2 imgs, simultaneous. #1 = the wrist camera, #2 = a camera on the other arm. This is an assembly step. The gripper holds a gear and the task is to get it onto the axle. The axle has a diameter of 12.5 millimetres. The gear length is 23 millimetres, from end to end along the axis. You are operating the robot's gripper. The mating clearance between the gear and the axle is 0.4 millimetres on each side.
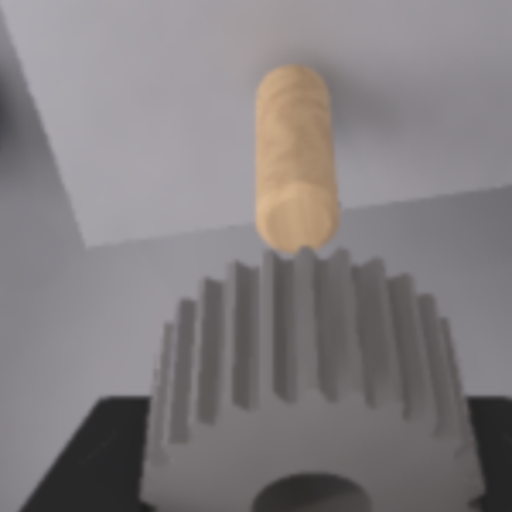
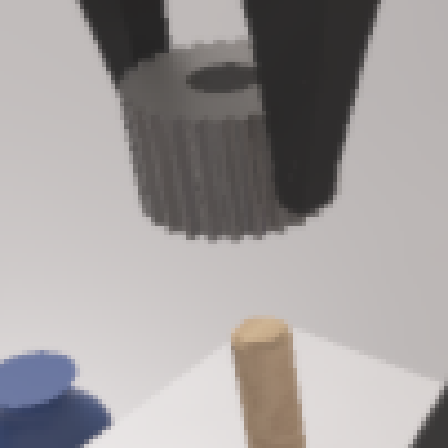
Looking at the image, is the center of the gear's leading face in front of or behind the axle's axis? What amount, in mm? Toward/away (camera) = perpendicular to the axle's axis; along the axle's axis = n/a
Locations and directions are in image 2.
0 mm

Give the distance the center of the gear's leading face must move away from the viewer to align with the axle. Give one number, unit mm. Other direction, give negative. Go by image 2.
0
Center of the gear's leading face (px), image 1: (305, 368)
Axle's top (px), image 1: (298, 225)
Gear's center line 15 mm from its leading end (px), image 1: (309, 457)
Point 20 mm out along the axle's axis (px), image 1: (302, 311)
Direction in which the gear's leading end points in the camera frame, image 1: [0.00, -0.72, 0.70]
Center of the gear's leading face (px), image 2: (241, 191)
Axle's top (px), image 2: (259, 329)
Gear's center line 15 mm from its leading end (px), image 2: (230, 119)
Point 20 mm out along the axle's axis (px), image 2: (247, 244)
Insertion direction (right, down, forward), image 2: [-0.01, 0.82, 0.58]
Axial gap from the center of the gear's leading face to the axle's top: 31 mm
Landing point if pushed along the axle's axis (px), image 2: (261, 328)
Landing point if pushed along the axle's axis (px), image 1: (298, 222)

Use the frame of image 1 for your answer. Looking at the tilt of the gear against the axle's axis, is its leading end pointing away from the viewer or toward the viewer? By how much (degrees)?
0°

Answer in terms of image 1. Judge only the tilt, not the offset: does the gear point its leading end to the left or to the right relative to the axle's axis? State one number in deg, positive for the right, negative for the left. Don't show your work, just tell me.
0
